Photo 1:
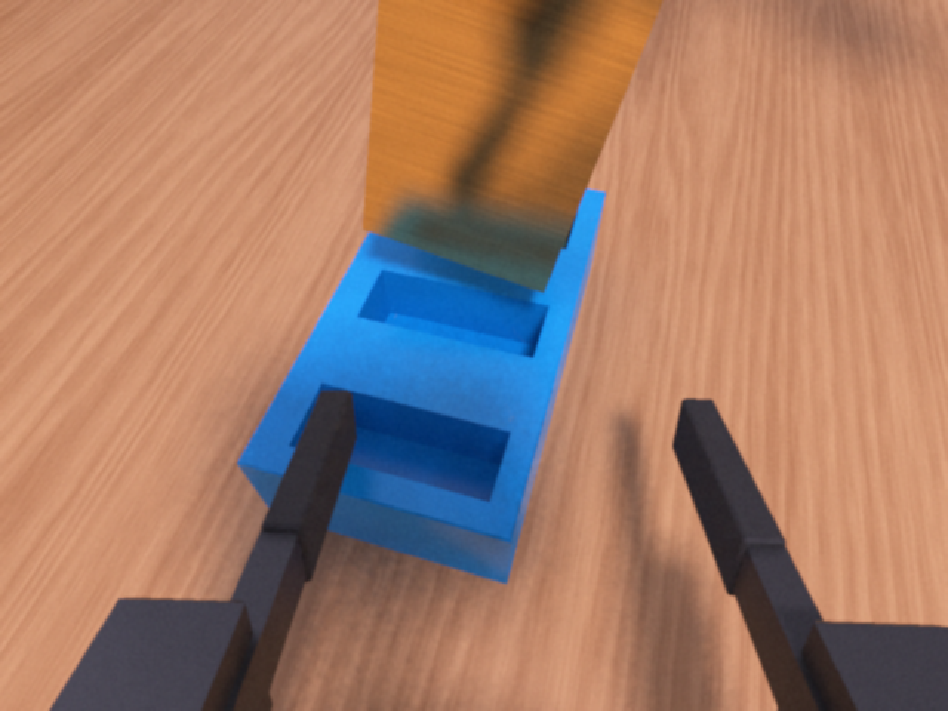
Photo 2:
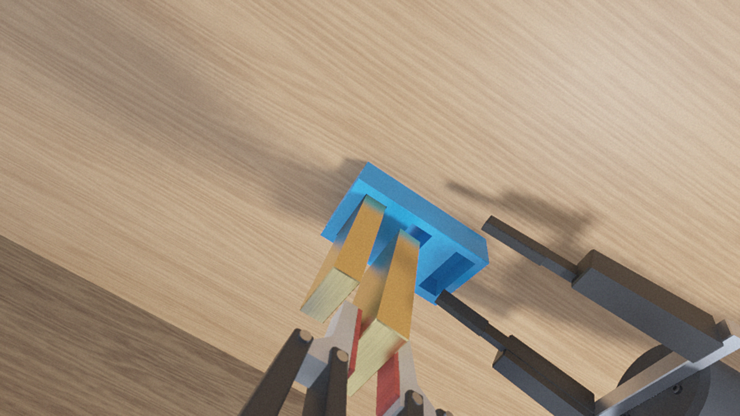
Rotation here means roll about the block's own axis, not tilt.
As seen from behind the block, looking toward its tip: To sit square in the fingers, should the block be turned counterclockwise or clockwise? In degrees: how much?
counterclockwise, 0.5 degrees
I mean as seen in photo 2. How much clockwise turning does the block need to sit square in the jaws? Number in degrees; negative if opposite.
-0.5
